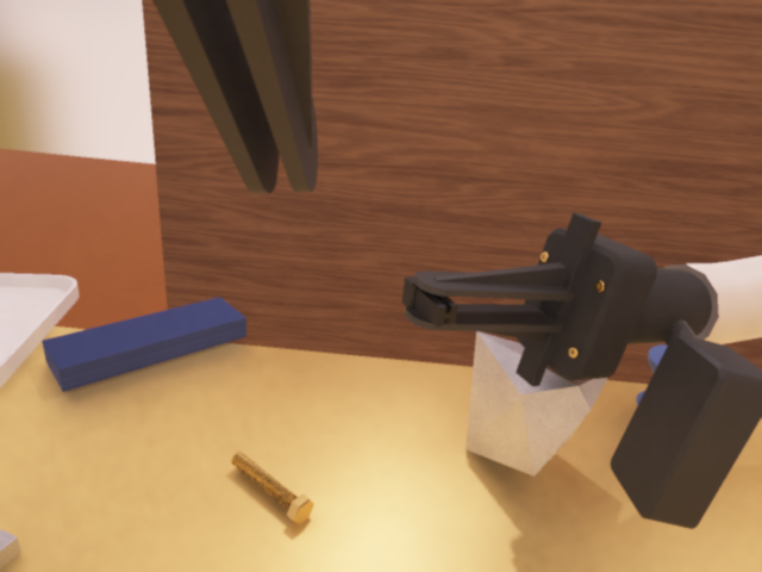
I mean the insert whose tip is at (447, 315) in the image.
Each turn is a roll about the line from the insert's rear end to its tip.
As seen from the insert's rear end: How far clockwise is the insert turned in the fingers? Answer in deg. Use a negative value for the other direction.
+9
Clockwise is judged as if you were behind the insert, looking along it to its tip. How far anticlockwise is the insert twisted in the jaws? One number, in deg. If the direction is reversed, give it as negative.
-9
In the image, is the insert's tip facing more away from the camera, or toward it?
toward
